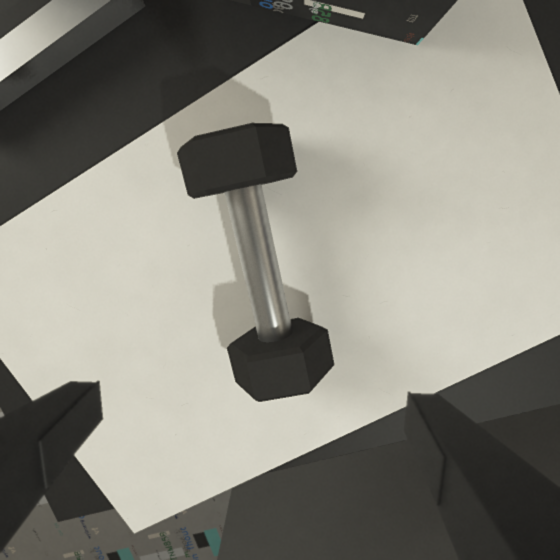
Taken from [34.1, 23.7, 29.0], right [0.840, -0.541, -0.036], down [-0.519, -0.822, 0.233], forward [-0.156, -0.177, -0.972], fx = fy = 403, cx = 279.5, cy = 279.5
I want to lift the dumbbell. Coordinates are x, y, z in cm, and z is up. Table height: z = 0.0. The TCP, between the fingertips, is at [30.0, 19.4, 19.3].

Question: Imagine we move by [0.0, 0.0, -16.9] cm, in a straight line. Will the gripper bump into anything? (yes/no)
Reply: no
